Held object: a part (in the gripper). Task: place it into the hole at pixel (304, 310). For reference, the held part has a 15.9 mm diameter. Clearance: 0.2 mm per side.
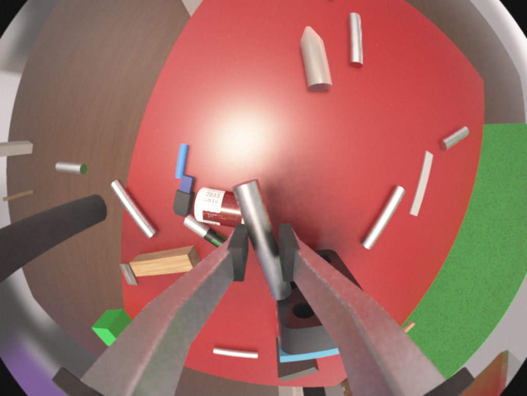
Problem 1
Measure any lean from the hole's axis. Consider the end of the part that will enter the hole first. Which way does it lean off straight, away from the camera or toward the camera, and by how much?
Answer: Away from the camera, 2.2°
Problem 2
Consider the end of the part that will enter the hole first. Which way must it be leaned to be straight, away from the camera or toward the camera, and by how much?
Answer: Toward the camera, 2.2°
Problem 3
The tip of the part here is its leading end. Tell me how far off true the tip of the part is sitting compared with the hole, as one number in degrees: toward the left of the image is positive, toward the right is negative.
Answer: -12.8°
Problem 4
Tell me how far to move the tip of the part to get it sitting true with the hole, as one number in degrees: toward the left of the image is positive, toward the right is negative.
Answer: 12.8°
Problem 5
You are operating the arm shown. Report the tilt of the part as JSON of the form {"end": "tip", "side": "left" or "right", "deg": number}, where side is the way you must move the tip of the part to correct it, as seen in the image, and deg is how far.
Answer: {"end": "tip", "side": "left", "deg": 12.8}
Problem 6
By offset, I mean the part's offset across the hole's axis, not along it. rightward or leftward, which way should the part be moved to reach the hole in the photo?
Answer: rightward
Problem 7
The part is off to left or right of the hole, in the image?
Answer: Left
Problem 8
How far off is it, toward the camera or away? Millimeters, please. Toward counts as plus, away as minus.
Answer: -15.6 mm
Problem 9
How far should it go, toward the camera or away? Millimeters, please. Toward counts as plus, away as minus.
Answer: +15.6 mm
